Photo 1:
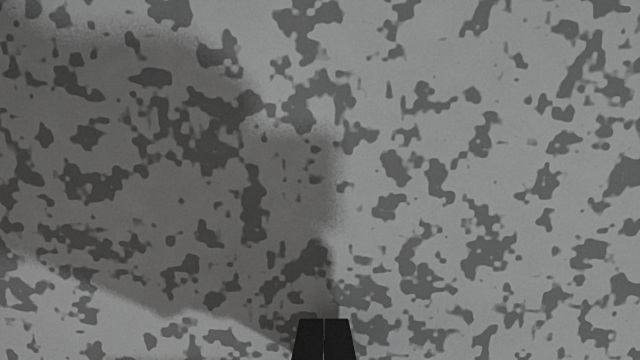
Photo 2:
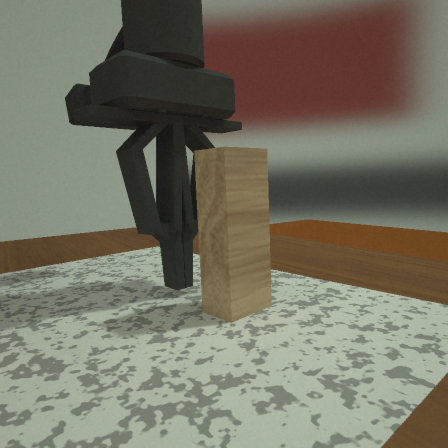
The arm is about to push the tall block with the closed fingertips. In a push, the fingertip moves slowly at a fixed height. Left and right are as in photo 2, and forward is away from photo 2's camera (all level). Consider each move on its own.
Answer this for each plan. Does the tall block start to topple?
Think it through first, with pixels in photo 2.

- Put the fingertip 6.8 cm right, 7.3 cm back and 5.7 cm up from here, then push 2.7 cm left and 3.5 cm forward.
Center of mass: (234, 231)
Path: (294, 208) to (236, 205)
The push is 6.3 cm up, and the edge of the base is 1.2 cm past the center of mass.
Tipping takes table friction over about 0.2, and most tables have more.
Answer: Yes.

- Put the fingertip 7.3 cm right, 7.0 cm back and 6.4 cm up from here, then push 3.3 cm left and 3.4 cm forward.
Center of mass: (234, 231)
Path: (302, 193) to (234, 193)
The push is 7.0 cm up, and the edge of the base is 1.2 cm past the center of mass.
Tipping takes table friction over about 0.2, and most tables have more.
Answer: Yes.
